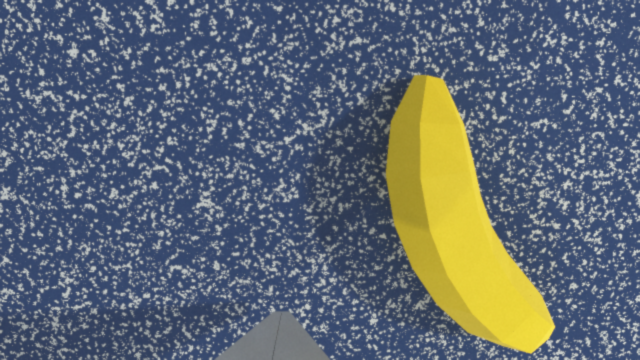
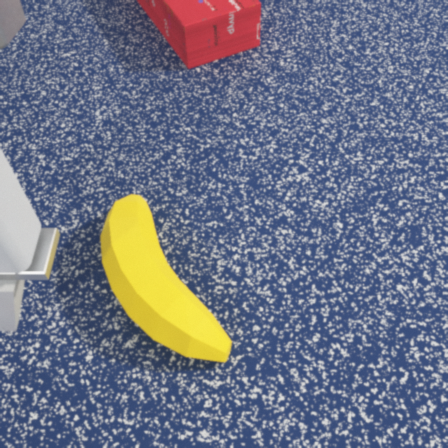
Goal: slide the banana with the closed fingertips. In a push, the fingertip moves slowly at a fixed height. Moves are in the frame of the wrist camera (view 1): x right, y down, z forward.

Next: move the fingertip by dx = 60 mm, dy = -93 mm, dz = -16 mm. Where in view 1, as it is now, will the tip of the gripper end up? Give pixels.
(441, 80)

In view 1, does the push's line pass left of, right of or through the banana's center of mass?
Left of it

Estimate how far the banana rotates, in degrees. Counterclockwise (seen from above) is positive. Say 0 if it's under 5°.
-13

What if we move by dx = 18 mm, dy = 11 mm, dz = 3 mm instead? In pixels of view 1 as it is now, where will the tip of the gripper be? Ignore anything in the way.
(325, 339)

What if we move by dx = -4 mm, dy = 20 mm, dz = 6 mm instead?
(275, 356)

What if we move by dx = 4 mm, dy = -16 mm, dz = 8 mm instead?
(293, 273)

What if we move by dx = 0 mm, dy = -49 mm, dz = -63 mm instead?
(248, 214)
